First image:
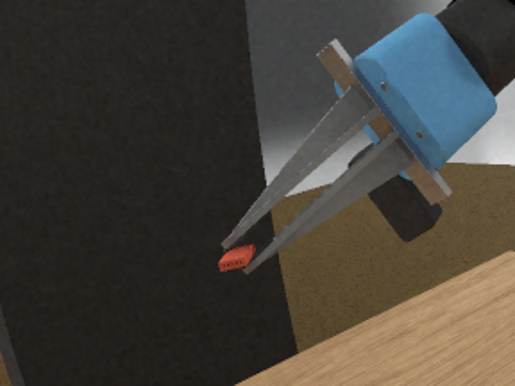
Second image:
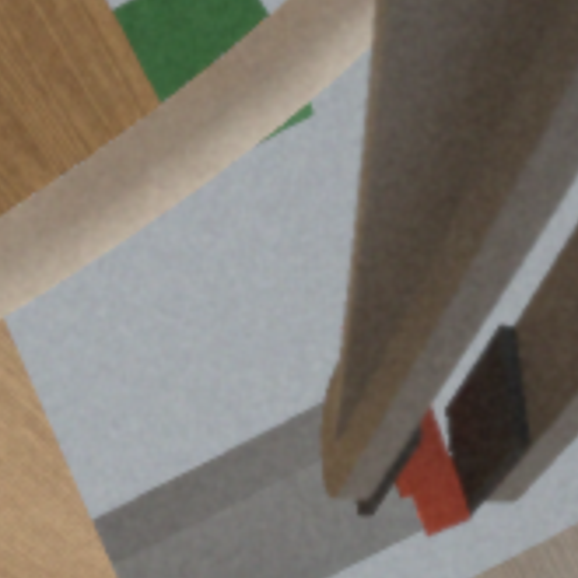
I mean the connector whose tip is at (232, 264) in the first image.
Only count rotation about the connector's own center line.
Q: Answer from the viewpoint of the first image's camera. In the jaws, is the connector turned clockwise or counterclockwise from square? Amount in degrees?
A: 27° clockwise

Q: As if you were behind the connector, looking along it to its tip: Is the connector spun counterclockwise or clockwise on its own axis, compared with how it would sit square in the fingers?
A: counterclockwise
